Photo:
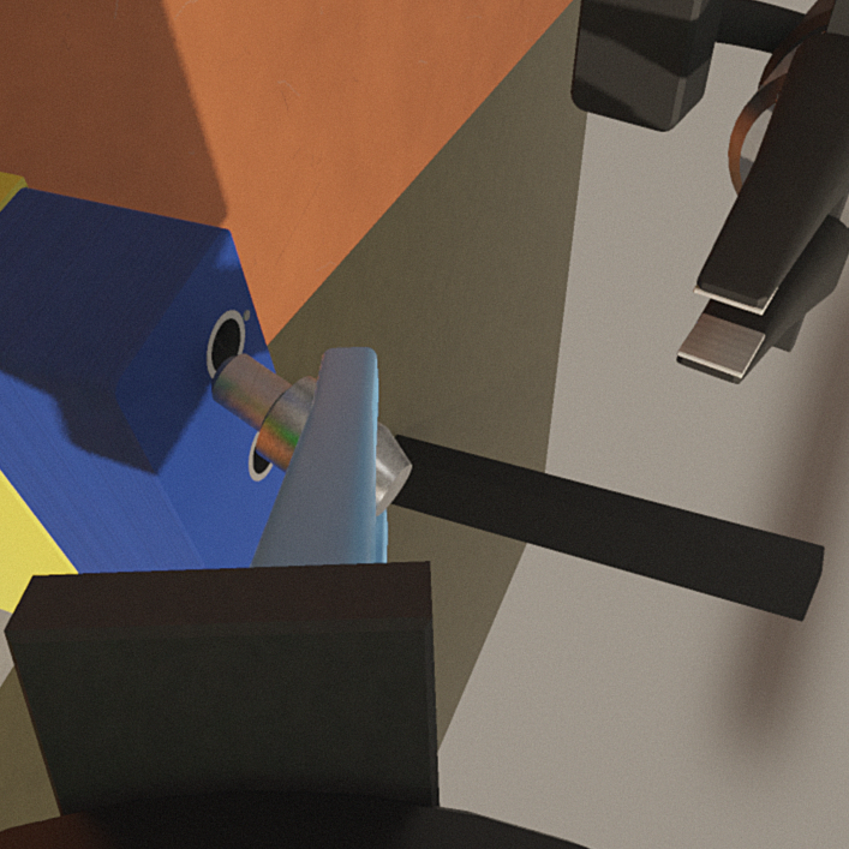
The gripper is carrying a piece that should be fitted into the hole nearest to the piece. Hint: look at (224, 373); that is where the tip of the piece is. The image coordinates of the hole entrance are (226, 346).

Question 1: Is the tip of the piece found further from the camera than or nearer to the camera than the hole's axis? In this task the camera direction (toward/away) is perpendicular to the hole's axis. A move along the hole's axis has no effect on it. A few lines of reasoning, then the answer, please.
Tip at (224, 373), hole at (226, 346)
Gap along the axis ≈ 4.6 mm
Pushed straight in, it lands at (201, 367)
Its miss has a component of 18.6 px nearer to the camera
Scale that way ≈ 2.63 px/mm
Offset = 18.6 / 2.63 = 7.1 mm
Answer: nearer
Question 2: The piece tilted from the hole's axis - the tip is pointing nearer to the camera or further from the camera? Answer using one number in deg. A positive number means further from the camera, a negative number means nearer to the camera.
-5
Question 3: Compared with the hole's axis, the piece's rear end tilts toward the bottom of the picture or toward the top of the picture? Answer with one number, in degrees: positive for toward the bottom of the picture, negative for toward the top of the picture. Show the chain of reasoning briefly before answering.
Tip at (224, 373)
30 mm back along its center line: (358, 466)
If it were straight, that would be at (377, 412)
The difference has a component of 57.4 px toward the bottom of the picture
At about 5.82 px/mm, that's 57.4 / 5.82 = 9.9 mm
Its rear end leans asin(9.9 / 30) = 19° that way, so its tip points toward the top of the picture
Answer: 19
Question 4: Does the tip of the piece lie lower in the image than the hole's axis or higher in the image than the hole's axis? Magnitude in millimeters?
4.9 mm lower
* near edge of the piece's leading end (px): (216, 371)
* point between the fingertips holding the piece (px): (356, 446)
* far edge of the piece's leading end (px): (231, 374)
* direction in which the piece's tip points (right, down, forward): [-0.81, -0.55, 0.21]
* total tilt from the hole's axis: 20 degrees
